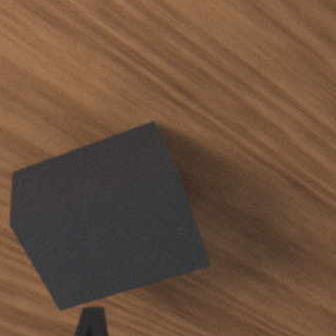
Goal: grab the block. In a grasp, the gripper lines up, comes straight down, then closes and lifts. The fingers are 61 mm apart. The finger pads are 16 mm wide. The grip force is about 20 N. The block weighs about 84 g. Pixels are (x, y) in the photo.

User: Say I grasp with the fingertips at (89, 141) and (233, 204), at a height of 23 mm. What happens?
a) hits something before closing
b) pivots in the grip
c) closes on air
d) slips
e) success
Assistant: d
